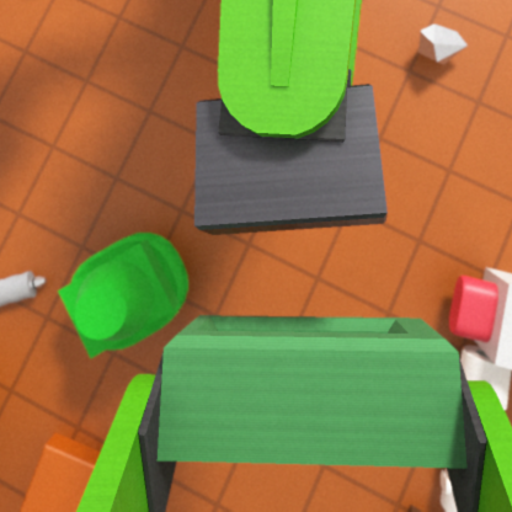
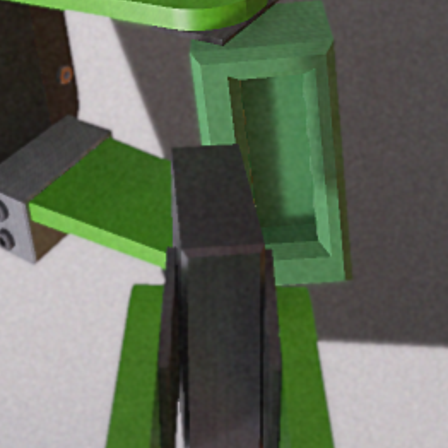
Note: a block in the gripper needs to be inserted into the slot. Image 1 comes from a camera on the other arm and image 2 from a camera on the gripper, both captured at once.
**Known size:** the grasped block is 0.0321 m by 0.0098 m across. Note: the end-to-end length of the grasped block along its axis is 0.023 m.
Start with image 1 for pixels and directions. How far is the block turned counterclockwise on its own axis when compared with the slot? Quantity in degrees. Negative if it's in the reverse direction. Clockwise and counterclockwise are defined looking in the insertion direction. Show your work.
Across its leading end, its midline runs from x=206, y=232 to x=383, y=220
Matched to the slot, that would run from x=204, y=231 to x=382, y=222
So it's rolled about 6° clockwise
Answer: -6
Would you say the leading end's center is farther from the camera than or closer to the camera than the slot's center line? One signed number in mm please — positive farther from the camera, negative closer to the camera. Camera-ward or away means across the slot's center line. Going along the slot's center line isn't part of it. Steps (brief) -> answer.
Image 1: leading end at x=293, y=227, slot at x=301, y=324
Image 2: leading end at x=205, y=242, slot at x=281, y=169
Let g be the gap along the axis, d the offset away from image 1's camera, and s the offset to the right in image 1
s ≈ -1.5 mm
In image 1 it looks 15.2 mm out along the axis: 0.99 g + 0.16 d = 15.2
In image 2 it looks -12.4 mm across the axis (right is positive): 1.0 d + 0.01 s = -12.4
Solving: g = 17.4 mm, d = -12.4 mm
Answer: -12.4
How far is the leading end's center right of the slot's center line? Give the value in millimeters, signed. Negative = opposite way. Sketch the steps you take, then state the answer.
Leading end at x=293, y=227, slot at x=301, y=324
Gap along the axis ≈ 17.5 mm
Pushed straight in, it lands at x=293, y=338
Its miss has a component of 8.6 px left
Scale that way ≈ 5.73 px/mm
Offset = 8.6 / 5.73 = 1.5 mm
Answer: -1.5
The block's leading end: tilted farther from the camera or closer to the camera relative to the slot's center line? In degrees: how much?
7° closer
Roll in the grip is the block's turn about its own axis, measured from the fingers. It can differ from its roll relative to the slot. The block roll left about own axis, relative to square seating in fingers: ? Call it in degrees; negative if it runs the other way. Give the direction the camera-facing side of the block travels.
0
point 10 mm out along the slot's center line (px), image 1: x=301, y=267
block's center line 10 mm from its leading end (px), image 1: x=290, y=169
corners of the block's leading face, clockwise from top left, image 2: x=175, y=148, x=233, y=145, x=234, y=330, x=178, y=334
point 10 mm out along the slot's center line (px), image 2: x=285, y=209
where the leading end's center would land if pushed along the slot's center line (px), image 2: x=207, y=168
